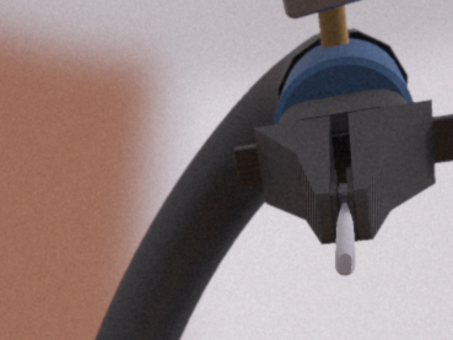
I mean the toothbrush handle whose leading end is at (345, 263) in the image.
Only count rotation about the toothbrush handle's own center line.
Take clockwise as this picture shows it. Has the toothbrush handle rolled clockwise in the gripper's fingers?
Yes

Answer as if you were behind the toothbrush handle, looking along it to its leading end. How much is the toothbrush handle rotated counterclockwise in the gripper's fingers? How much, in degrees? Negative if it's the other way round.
6

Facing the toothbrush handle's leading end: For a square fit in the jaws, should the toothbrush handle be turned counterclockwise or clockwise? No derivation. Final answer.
Counterclockwise
